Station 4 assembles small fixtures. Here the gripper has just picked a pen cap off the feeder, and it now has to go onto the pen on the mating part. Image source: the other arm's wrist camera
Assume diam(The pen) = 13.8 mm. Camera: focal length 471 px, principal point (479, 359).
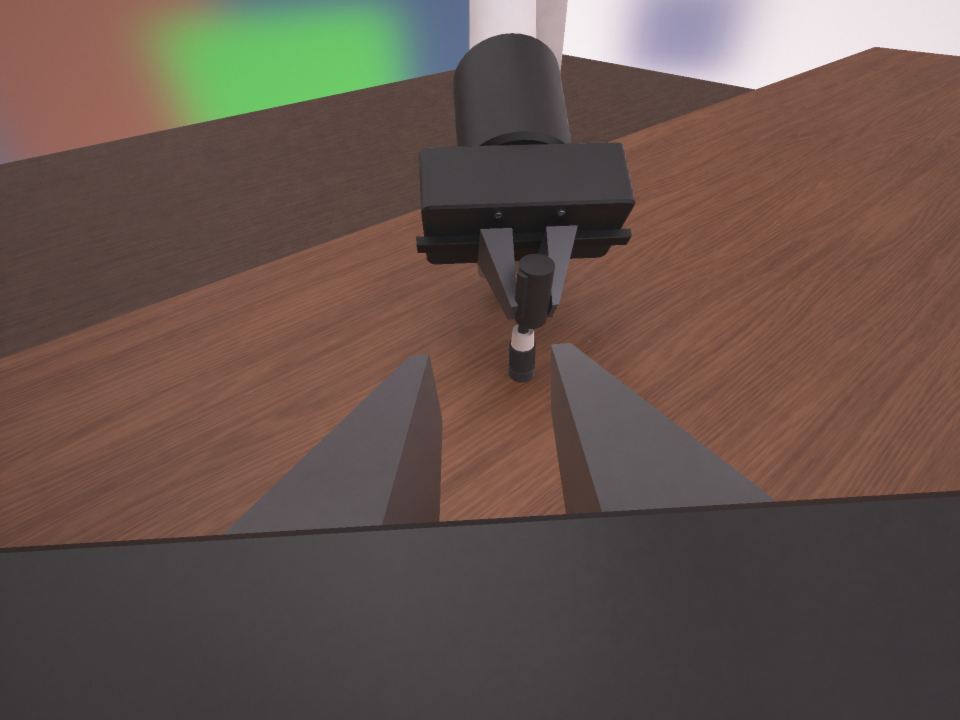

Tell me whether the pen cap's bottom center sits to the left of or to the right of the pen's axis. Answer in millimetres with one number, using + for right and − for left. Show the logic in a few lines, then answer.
Bottom at (530, 318), pen at (523, 320)
Gap along the axis ≈ 2.7 mm
Pushed straight on, it lands at (530, 321)
Its miss has a component of 7.0 px right
Scale that way ≈ 1.74 px/mm
Offset = 7.0 / 1.74 = 4.0 mm
=> 4.0
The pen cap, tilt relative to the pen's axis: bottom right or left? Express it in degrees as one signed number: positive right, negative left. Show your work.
Bottom at (530, 318)
30 mm back along its center line: (535, 275)
If it were straight, that would be at (533, 272)
The difference has a component of 2.7 px right
At about 1.91 px/mm, that's 2.7 / 1.91 = 1.4 mm
Its top leans asin(1.4 / 30) = 3° that way, so its bottom points left
=> -3
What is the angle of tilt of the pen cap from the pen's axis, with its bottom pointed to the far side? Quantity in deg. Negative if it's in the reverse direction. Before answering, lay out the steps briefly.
Bottom at (530, 318)
30 mm back along its center line: (535, 275)
If it were straight, that would be at (533, 272)
The difference has a component of 2.6 px to the near side
At about 1.03 px/mm, that's 2.6 / 1.03 = 2.5 mm
Its top leans asin(2.5 / 30) = 5° that way, so its bottom points to the far side
=> 5
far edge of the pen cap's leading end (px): (531, 307)
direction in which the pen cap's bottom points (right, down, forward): [-0.01, 0.67, 0.74]
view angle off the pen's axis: 52 deg
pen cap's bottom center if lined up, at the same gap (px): (523, 316)
